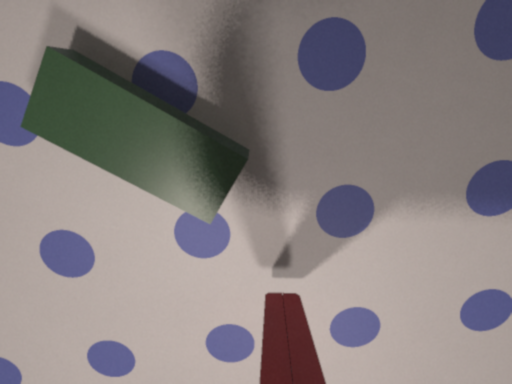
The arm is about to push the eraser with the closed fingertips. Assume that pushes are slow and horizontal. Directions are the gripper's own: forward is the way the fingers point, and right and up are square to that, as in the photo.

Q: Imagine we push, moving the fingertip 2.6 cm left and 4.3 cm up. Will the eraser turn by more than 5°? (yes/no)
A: yes

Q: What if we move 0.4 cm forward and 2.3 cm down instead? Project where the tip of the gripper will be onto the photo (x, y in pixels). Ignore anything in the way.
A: [277, 339]
